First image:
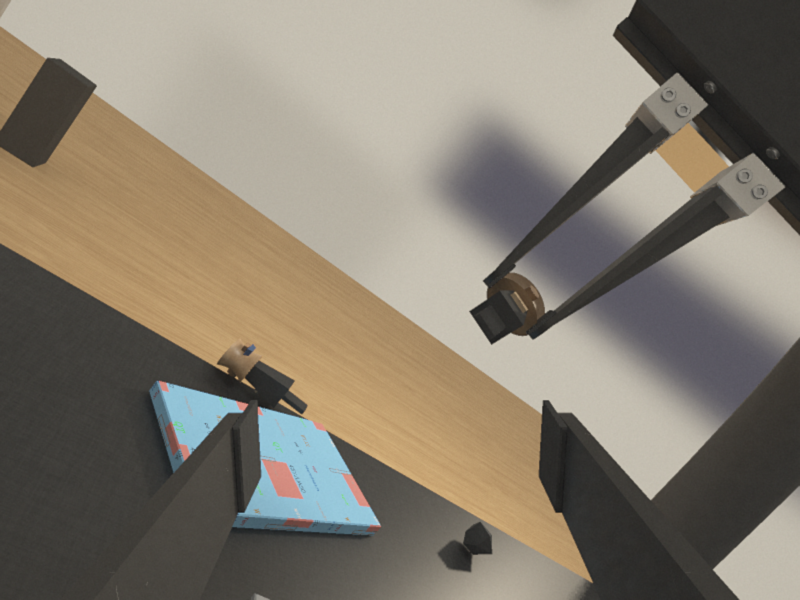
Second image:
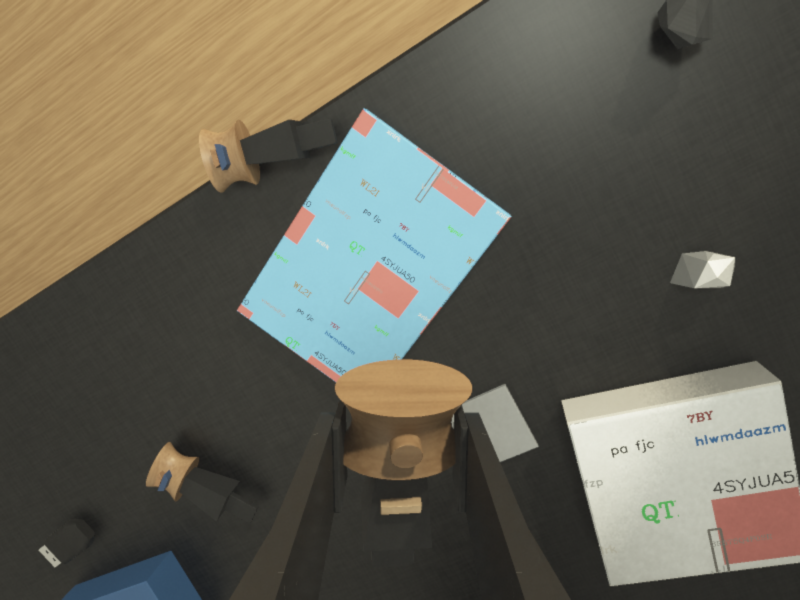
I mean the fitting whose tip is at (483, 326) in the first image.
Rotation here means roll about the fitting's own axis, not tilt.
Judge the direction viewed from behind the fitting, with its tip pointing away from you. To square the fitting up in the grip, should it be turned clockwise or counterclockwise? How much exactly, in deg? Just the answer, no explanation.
clockwise, 6 deg
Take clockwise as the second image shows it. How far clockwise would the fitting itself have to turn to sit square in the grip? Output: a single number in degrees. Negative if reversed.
6
